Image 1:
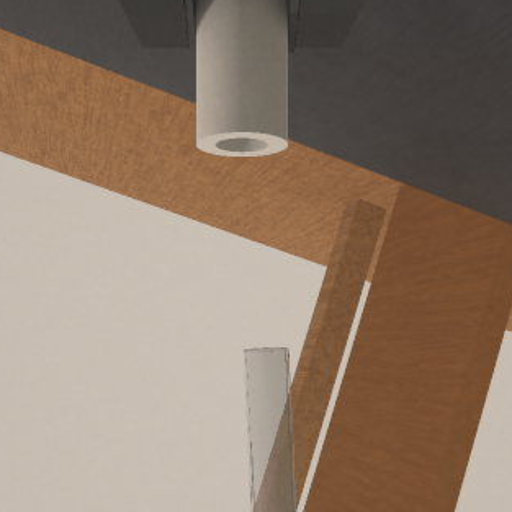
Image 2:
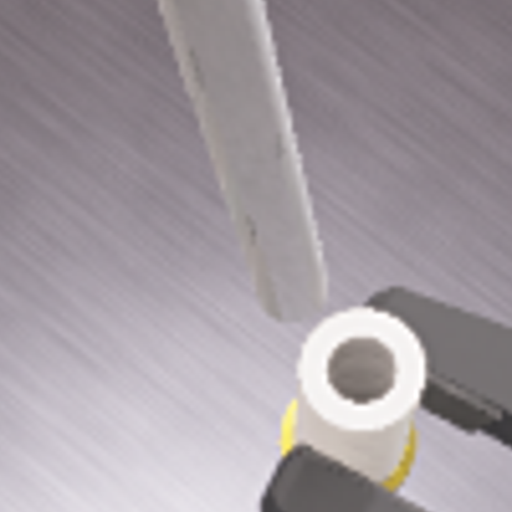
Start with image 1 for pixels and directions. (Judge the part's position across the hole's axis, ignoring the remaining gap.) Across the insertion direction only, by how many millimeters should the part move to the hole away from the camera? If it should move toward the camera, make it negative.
-7 mm

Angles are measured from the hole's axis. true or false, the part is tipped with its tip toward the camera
true

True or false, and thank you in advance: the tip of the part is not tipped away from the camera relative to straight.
True

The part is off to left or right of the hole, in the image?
Right

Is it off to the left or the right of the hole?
right

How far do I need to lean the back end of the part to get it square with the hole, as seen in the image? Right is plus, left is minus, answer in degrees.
-3°
